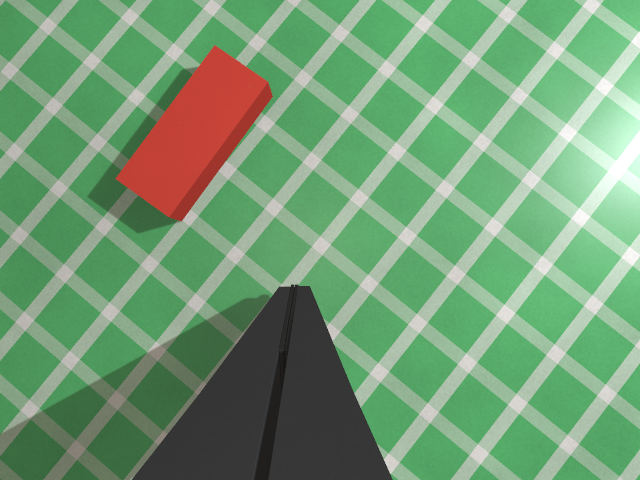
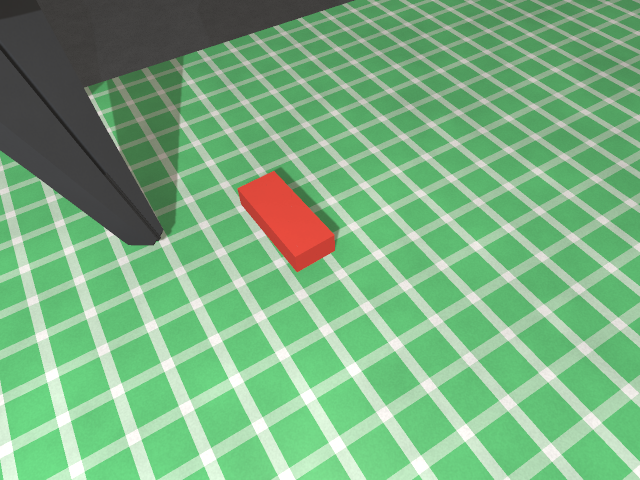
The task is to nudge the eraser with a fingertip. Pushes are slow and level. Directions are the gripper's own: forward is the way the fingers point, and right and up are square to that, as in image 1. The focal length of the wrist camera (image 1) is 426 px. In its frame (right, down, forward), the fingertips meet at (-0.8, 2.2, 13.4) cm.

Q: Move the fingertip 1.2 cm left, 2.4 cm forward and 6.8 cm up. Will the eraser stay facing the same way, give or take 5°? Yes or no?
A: No
